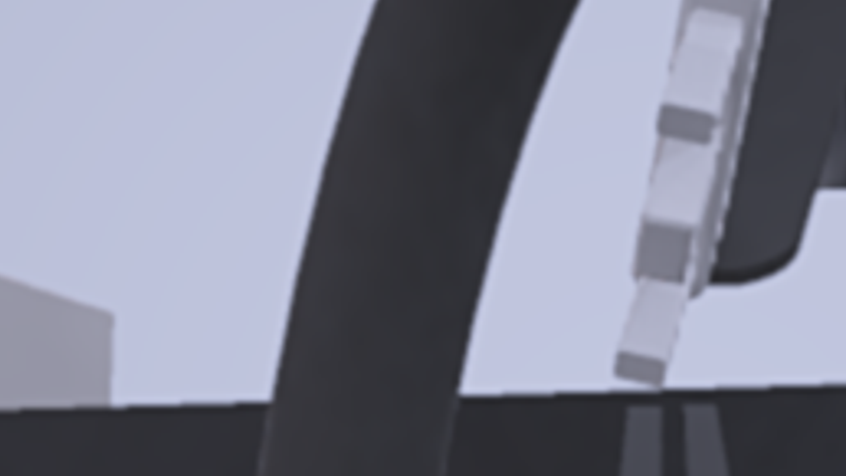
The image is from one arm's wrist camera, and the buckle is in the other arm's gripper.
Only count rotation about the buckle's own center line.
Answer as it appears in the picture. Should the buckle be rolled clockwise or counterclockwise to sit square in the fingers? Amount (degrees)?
counterclockwise, 16°
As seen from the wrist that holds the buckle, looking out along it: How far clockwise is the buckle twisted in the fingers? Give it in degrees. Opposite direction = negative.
-16
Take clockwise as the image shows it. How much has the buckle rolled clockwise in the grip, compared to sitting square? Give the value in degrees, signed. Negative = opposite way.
16
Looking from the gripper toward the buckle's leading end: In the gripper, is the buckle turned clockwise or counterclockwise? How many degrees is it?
counterclockwise, 16°
